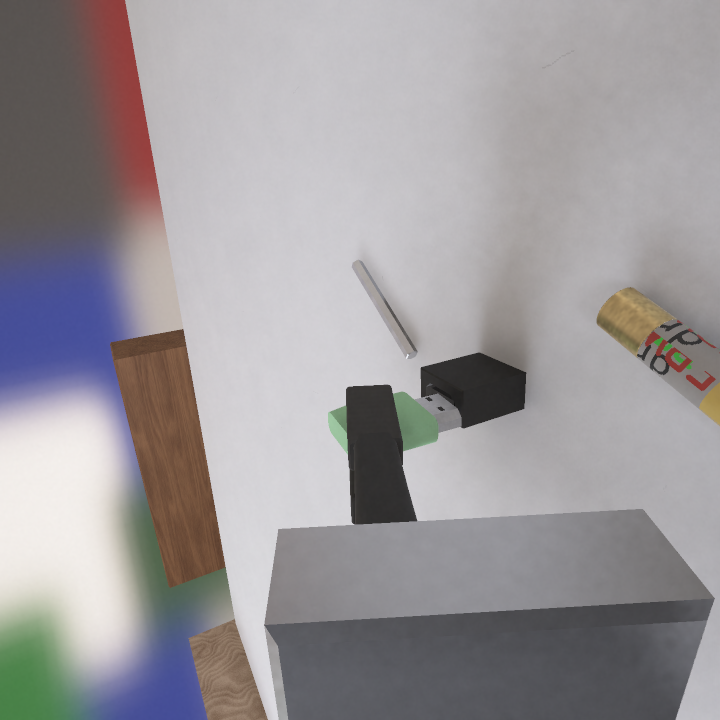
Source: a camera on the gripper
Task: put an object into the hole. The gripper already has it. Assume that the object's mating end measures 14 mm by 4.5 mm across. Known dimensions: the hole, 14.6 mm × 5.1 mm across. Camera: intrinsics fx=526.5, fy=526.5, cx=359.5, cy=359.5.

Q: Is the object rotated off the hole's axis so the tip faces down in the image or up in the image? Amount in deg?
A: Down, 2°
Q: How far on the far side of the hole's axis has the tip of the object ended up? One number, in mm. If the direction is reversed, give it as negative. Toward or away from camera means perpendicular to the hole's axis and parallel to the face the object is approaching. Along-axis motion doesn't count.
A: -6.4
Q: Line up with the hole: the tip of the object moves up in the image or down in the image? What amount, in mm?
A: Up, 3.6 mm
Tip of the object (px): (448, 407)
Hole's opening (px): (439, 396)
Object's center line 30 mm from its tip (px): (348, 433)
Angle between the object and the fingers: 68°
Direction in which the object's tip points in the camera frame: [0.91, -0.19, 0.36]
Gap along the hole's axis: 2.4 mm
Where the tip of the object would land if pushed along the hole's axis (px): (455, 405)
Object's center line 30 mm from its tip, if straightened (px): (350, 436)
